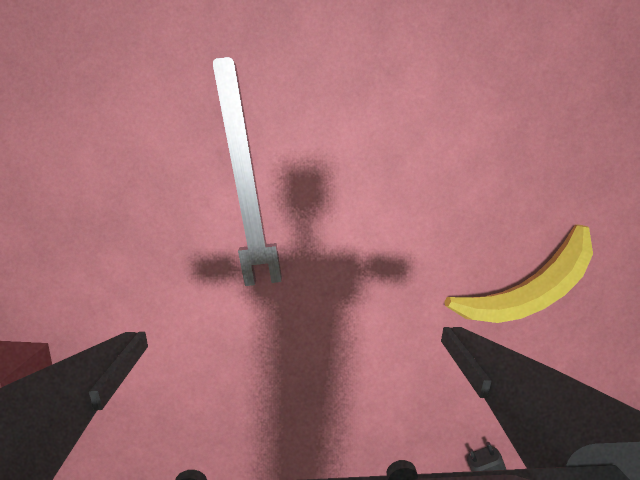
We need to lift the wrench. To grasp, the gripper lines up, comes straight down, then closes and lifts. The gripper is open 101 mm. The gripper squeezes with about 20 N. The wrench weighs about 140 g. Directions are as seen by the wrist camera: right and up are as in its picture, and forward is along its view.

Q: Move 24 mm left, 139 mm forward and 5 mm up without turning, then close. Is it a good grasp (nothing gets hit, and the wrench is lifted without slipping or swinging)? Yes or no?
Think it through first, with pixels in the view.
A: Open fingertips: [216, 274] and [343, 274]
Their height above the table: 4 mm
Way in: clear.
The fingers overlap it by 4 mm from their tips.
Width at the pads: 29 mm
Once gripped, the pads press on it about 5° from head-on.
Weight: about 140 g
Center of mass: [247, 193], 65 mm horizontally from the middle of where it's gripped
The pads can hold that.
Answer: Yes

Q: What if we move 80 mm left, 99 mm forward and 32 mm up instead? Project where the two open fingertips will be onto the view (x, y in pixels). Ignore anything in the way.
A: [112, 241] and [266, 242]

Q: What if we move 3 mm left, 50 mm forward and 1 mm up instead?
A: [197, 304] and [396, 302]
